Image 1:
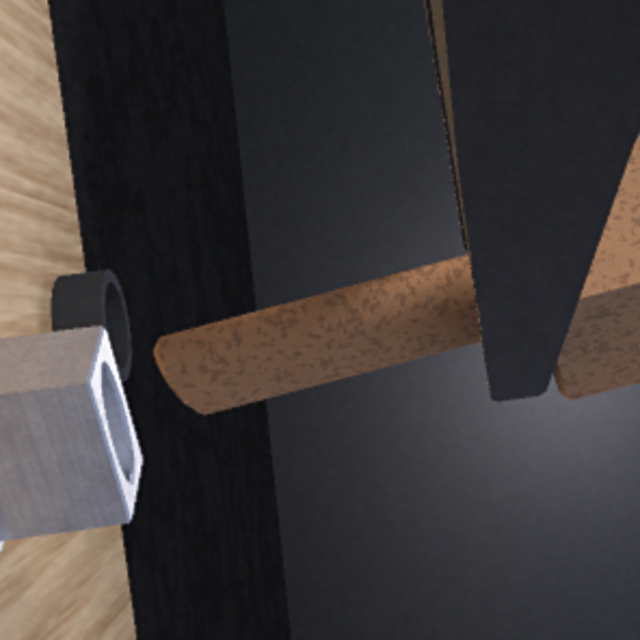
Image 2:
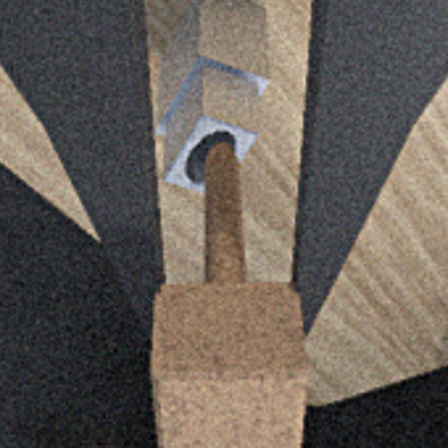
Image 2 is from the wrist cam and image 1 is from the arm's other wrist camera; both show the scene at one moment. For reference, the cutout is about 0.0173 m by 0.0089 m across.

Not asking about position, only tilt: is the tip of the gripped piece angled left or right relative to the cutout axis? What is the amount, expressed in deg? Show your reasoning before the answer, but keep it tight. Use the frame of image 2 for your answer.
Tip at (222, 172)
50 mm back along its center line: (227, 347)
If it were straight, that would be at (221, 383)
The difference has a component of 5.5 px right
At about 5.99 px/mm, that's 5.5 / 5.99 = 0.9 mm
Its back end leans asin(0.9 / 50) = 1° that way, so its tip points left
=> 1° left
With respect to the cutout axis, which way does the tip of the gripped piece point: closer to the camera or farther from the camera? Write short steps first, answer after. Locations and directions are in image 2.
Tip at (222, 172)
50 mm back along its center line: (227, 347)
If it were straight, that would be at (221, 383)
The difference has a component of 31.3 px closer to the camera
At about 3.15 px/mm, that's 31.3 / 3.15 = 9.9 mm
Its back end leans asin(9.9 / 50) = 11° that way, so its tip points farther from the camera
=> Farther
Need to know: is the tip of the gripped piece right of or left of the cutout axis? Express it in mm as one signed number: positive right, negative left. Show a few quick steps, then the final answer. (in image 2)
Tip at (222, 172), cutout at (209, 159)
Gap along the axis ≈ 8.5 mm
Pushed straight in, it lands at (222, 143)
Its miss has a component of 12.4 px right
Scale that way ≈ 4.7 px/mm
Offset = 12.4 / 4.7 = 2.6 mm
=> 2.6
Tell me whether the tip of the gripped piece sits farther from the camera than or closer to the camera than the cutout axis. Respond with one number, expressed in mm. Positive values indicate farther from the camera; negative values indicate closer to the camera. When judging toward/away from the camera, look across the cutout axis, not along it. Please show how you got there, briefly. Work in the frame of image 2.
Image 2: tip at (222, 172), cutout at (209, 159)
Image 1: tip at (177, 378), cutout at (118, 424)
Let g be the gap along the axis, d the offset away from image 2's camera, and s the offset to the right in image 2
s ≈ 2.6 mm
In image 2 it looks 2.7 mm out along the axis: 0.71 g + 0.71 d - 0.01 s = 2.7
In image 1 it looks 7.7 mm out along the axis: 0.97 g + 0.19 d + 0.12 s = 7.7
Solving: g = 8.5 mm, d = -4.7 mm
=> -4.7
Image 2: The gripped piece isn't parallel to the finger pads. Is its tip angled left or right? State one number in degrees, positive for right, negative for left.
-1
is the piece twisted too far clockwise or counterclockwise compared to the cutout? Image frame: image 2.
counterclockwise
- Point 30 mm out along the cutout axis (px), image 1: (354, 392)
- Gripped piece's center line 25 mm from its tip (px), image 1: (368, 327)
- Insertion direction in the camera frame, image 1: [-0.99, 0.13, -0.09]
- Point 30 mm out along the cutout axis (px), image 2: (207, 268)
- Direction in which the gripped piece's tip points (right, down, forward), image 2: [-0.03, -0.71, 0.70]
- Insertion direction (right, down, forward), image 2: [-0.01, -0.84, 0.55]
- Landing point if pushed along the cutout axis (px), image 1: (109, 387)
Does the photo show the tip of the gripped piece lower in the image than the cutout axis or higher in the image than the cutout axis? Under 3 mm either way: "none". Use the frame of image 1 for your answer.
Higher
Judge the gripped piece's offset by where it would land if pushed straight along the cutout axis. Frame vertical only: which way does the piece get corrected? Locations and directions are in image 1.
Toward the bottom
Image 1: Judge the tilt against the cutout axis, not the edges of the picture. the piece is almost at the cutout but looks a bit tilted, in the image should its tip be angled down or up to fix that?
its tip should be angled up.
